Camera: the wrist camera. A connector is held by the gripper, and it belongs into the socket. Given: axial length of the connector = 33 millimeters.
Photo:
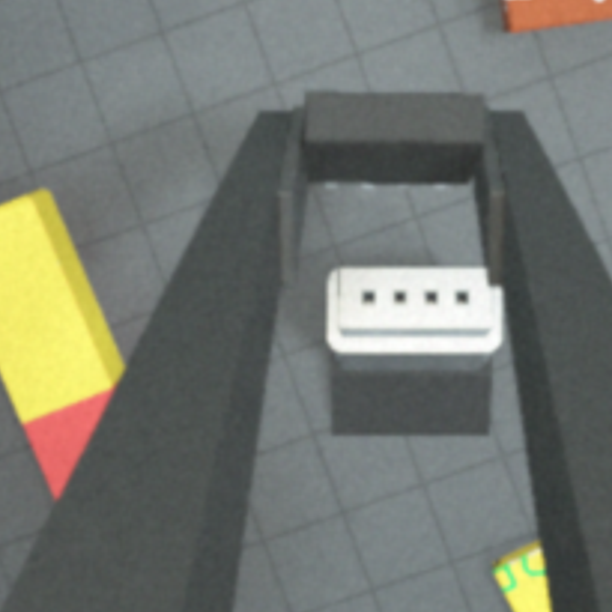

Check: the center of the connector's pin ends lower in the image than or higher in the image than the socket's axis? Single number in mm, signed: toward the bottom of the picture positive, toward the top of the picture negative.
-11.3
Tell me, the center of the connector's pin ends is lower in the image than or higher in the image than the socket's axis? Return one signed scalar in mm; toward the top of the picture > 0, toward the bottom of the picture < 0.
11.3
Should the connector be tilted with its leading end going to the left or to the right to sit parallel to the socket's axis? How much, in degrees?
Right, 2°
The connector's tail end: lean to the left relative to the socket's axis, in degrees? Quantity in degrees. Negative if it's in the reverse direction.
-2
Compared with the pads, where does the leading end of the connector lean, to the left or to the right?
Left
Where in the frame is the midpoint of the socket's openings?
x=415, y=298
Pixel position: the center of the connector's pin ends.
x=385, y=182
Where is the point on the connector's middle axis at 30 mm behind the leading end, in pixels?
x=394, y=123
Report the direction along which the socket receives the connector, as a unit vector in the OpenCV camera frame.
[0.00, 0.28, 0.96]
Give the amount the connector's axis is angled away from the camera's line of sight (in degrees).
14°
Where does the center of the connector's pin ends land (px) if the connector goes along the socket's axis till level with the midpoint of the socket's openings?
x=386, y=229
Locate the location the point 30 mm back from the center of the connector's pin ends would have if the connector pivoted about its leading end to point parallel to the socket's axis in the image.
x=384, y=123
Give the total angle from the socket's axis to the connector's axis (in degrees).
2°
